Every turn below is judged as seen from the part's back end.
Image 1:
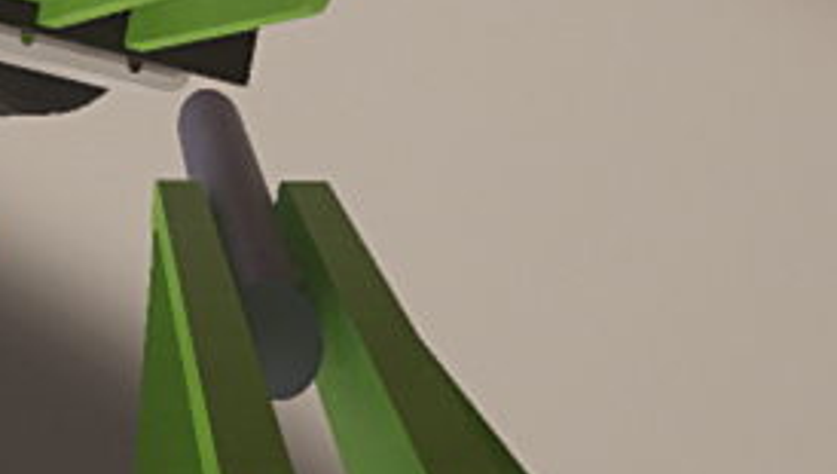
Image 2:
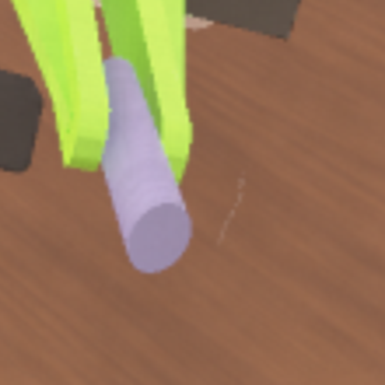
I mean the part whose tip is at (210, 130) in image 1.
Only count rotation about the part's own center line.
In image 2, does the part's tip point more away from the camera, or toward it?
Toward
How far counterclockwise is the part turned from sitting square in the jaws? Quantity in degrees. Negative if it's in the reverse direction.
13
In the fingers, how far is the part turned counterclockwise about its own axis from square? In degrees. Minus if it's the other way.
13
